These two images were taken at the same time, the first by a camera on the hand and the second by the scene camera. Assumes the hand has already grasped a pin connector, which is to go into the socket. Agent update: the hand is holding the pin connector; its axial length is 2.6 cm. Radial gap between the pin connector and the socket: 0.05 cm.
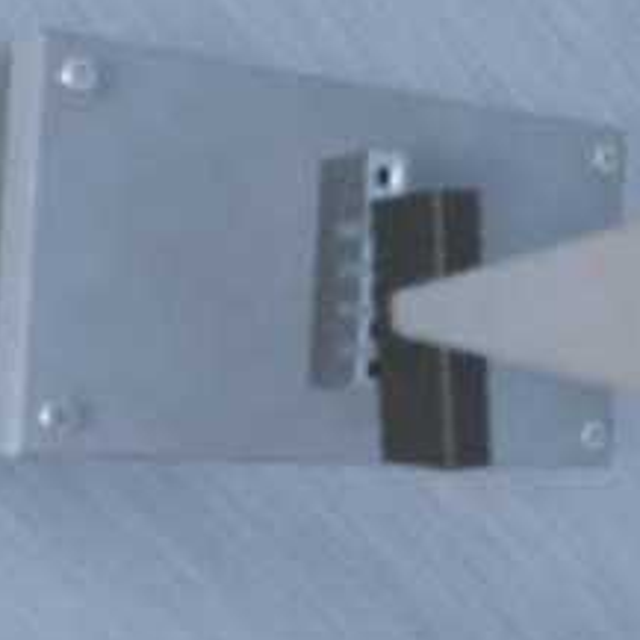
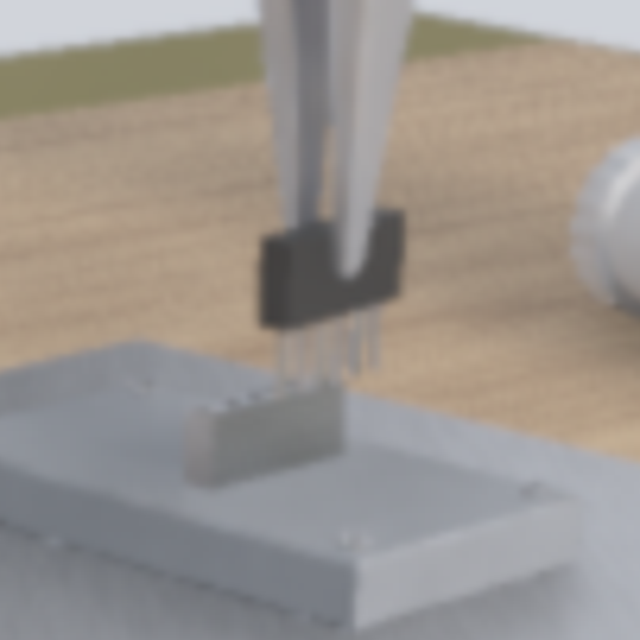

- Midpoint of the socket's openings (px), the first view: [381, 272]
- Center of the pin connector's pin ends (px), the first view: [346, 329]
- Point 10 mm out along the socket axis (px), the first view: [425, 269]
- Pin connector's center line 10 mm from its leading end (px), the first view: [389, 329]
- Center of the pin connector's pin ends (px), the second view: [327, 384]
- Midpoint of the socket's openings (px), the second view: [267, 393]
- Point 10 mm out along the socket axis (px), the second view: [269, 331]
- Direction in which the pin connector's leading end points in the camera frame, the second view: [-0.02, 0.91, 0.42]
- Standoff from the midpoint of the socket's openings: 1 mm
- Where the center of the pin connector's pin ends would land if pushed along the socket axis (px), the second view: [327, 392]
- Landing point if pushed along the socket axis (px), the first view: [340, 329]
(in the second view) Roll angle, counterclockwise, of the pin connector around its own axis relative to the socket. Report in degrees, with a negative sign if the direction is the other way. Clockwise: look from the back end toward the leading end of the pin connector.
+7
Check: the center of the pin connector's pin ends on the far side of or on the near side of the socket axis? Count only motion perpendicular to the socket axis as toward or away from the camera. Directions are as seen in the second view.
Far side
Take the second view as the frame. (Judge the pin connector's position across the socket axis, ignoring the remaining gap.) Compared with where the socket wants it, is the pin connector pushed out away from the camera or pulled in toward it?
Pushed out
